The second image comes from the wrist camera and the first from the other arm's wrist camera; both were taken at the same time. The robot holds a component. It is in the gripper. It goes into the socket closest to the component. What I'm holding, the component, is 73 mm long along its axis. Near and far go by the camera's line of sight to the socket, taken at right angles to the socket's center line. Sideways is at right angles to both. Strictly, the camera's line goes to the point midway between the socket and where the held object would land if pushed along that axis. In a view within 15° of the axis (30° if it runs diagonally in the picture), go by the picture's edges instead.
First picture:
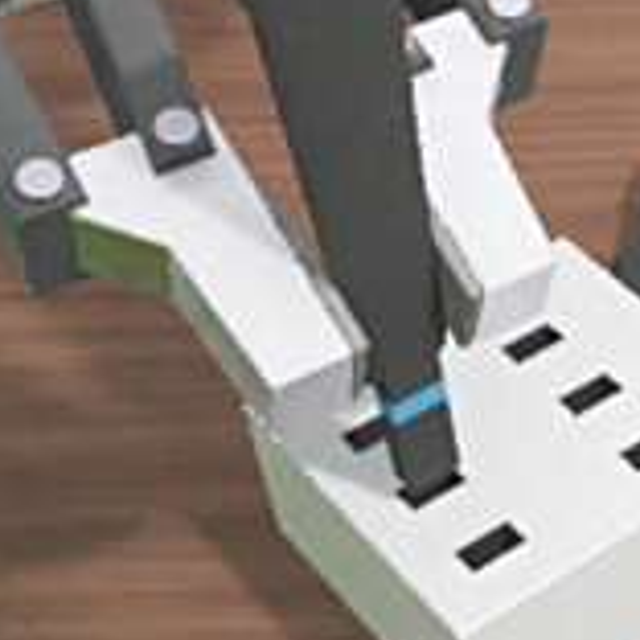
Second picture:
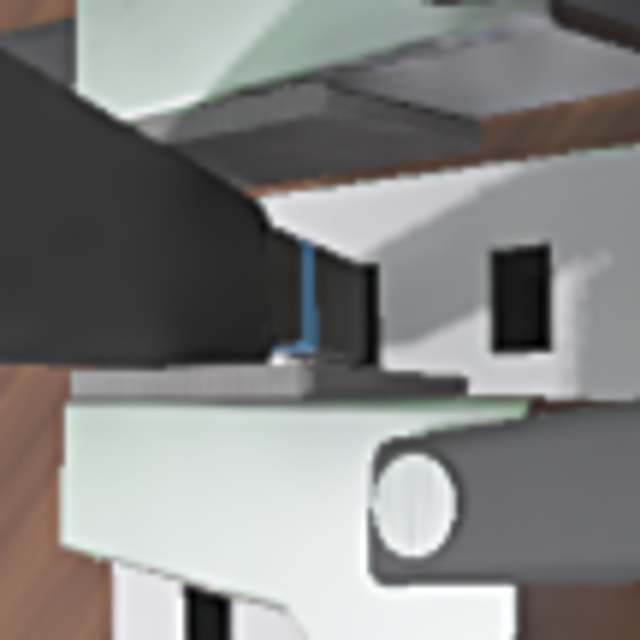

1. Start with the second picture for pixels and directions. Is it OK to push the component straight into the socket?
Yes. It's lined up and straight, so guide it straight in.
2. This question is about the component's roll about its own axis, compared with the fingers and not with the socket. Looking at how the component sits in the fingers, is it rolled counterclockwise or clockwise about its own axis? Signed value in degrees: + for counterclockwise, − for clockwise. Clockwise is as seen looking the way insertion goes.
5
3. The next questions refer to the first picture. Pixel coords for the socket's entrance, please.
(431, 486)
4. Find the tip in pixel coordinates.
(428, 471)
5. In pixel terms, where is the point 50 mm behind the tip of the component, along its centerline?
(356, 137)
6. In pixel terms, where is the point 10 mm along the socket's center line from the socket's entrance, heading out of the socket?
(418, 428)
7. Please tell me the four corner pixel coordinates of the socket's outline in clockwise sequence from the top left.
(394, 492), (448, 461), (468, 481), (413, 512)
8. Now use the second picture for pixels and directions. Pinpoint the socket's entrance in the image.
(351, 316)
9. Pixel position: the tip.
(340, 314)
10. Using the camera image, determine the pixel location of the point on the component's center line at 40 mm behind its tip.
(109, 240)
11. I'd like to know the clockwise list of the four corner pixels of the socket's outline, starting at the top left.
(322, 269), (377, 263), (380, 364), (325, 369)
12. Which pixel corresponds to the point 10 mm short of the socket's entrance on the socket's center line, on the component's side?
(310, 304)
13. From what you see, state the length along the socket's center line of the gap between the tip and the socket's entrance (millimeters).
2.7 mm
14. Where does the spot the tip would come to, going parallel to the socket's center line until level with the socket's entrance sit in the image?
(351, 317)
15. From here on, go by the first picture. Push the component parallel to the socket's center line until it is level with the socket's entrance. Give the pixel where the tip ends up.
(431, 486)
